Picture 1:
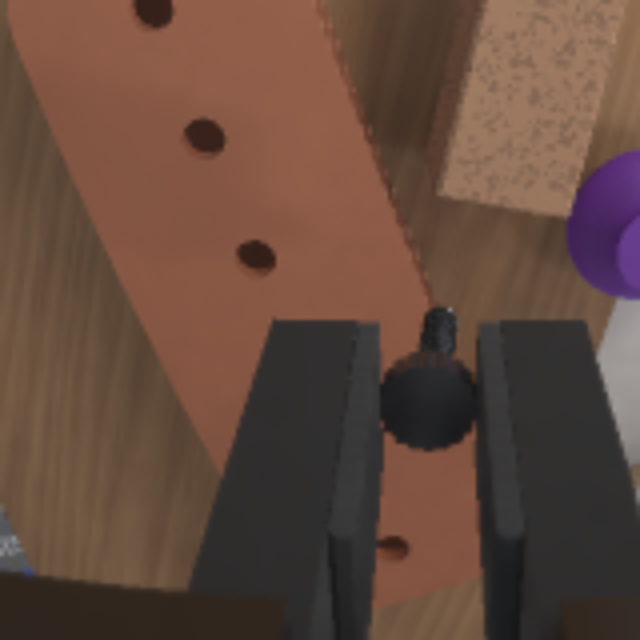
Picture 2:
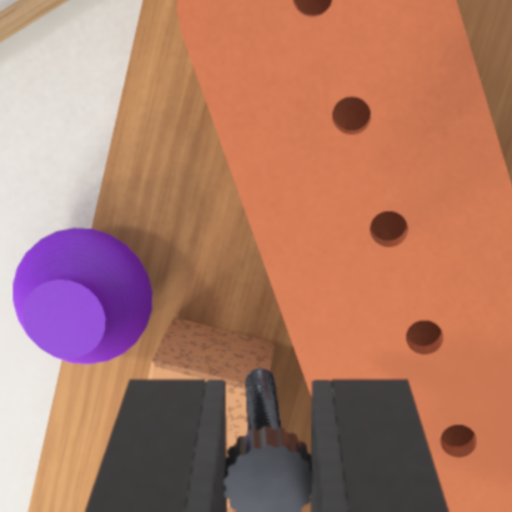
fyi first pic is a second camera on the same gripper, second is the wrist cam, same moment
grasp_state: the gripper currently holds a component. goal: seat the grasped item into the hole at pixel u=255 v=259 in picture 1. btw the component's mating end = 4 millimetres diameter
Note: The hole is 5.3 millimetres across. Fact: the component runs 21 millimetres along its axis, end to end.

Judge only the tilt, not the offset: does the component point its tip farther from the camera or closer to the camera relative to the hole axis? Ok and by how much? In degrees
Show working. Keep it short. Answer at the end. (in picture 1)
If it were straight, the component would be seen about 28° from end-on
It's seen about 24° from end-on
Its tail end leans 28 - 24 = 4° closer to the camera, so its tip points farther from the camera
Answer: Farther, 4°
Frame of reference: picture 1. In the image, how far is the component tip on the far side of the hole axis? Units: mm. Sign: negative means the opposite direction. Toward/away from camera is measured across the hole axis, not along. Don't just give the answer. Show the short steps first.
Picture 1: tip at [440, 321], hole at [255, 259]
Picture 2: tip at [260, 381], hole at [424, 337]
Let g be the gap along the axis, d the offset away from picture 1's camera, and s the offset to the right in picture 1
s ≈ 21.9 mm
In picture 1 it looks 3.1 mm out along the axis: 0.41 g + 0.89 d - 0.19 s = 3.1
In picture 2 it looks 2.5 mm out along the axis: 0.42 g - 0.89 d - 0.19 s = 2.5
Solving: g = 16.8 mm, d = 0.4 mm
Answer: 0.4
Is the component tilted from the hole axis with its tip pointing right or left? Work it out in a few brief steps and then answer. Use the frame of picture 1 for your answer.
Tip at [440, 321]
20 mm back along its center line: [427, 406]
If it were straight, that would be at [460, 416]
The difference has a component of 33.0 px left
At about 10.58 px/mm, that's 33.0 / 10.58 = 3.1 mm
Its tail end leans asin(3.1 / 20) = 9° that way, so its tip points right
Answer: Right
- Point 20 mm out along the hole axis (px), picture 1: [242, 333]
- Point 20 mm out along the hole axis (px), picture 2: [436, 408]
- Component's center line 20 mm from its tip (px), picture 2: [269, 481]
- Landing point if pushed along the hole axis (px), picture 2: [272, 326]
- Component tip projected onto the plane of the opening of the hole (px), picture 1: [428, 261]
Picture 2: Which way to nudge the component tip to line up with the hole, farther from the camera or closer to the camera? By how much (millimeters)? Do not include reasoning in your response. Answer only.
Farther, 0.7 mm
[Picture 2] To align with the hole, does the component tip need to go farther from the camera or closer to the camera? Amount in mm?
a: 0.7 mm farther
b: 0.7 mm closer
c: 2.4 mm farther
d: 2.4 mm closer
a
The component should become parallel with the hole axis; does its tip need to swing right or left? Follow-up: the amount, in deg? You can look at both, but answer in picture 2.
Right, 9°
